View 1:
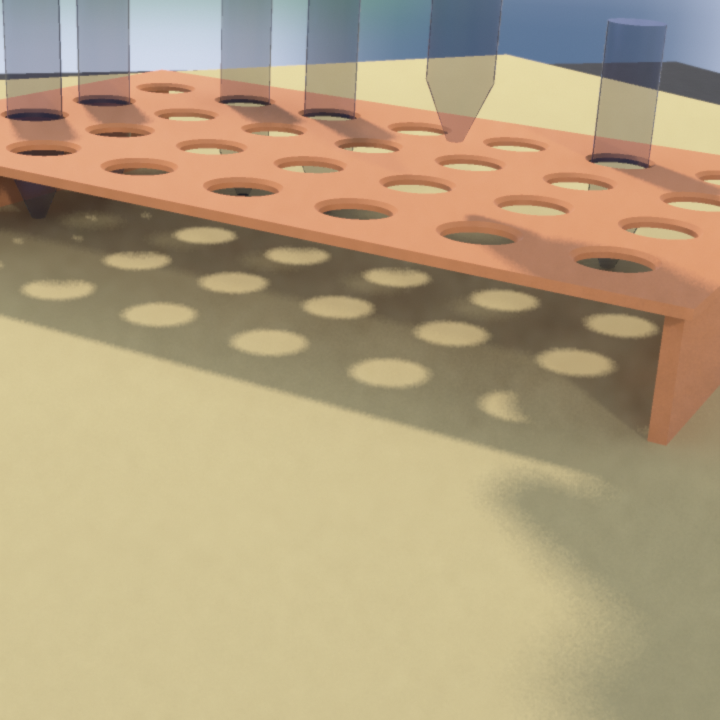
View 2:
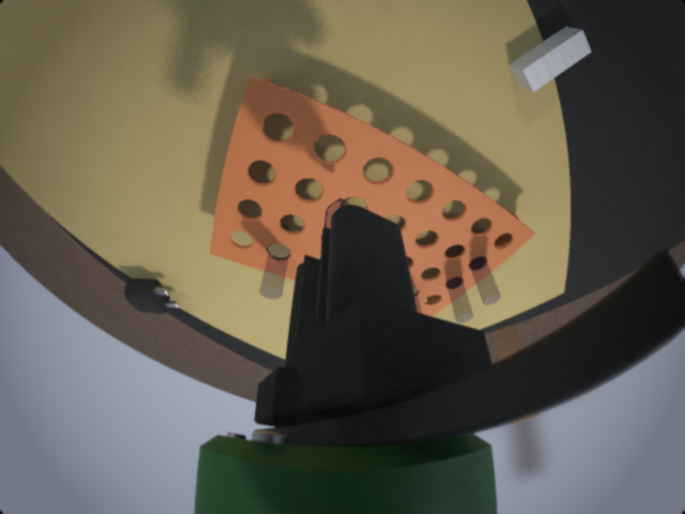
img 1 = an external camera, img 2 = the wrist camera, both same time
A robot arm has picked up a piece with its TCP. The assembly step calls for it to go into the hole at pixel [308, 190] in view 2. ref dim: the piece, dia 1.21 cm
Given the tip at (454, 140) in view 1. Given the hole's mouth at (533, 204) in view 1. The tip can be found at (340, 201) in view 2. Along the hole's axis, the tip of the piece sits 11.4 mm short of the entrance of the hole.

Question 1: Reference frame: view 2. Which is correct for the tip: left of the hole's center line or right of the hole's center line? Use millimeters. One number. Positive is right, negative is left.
15
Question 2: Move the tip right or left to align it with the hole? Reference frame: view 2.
left
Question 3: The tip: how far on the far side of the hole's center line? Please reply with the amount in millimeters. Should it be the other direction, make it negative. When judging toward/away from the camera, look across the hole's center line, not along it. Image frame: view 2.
-4
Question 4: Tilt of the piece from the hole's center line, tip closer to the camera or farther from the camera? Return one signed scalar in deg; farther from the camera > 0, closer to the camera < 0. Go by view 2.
6.2
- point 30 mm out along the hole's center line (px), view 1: (550, 38)
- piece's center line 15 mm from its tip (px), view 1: (462, 57)
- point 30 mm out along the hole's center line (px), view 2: (300, 234)
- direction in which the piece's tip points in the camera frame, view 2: [0.01, -0.67, 0.75]
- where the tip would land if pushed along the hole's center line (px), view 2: (340, 186)
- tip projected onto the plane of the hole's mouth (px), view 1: (449, 202)
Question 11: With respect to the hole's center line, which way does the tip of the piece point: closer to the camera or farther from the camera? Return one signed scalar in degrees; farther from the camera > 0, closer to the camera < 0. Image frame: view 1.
6.3
